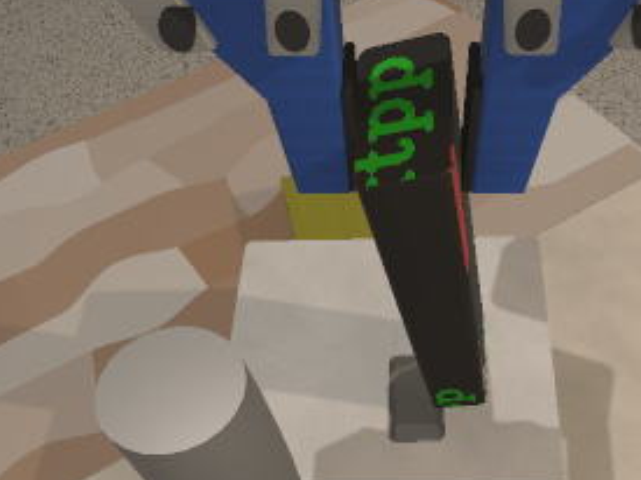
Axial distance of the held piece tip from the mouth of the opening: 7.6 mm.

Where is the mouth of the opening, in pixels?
(416, 397)

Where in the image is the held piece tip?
(457, 360)

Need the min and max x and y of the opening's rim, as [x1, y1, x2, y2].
[387, 355, 444, 442]

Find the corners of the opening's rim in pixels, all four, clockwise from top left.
(389, 355), (443, 355), (444, 442), (387, 442)

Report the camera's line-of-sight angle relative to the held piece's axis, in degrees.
31

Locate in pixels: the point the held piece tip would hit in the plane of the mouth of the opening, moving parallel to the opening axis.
(456, 376)

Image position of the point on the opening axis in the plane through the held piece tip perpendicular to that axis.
(415, 382)

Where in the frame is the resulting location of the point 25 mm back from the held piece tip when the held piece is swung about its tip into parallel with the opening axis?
(463, 296)

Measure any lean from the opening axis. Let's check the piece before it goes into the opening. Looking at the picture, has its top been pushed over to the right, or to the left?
Left

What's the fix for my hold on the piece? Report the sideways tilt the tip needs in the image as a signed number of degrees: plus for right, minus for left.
-10°

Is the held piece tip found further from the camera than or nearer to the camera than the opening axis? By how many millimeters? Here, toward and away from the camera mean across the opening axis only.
7.9 mm further

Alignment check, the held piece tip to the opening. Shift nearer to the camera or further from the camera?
Nearer

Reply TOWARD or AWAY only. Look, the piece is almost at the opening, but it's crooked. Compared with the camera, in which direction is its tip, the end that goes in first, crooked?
AWAY

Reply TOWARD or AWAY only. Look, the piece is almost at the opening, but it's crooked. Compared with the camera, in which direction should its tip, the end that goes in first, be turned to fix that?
TOWARD

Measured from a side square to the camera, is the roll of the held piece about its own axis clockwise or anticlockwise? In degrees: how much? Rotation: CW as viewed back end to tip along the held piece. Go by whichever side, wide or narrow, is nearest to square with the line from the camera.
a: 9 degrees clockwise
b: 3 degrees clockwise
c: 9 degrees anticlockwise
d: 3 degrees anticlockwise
a
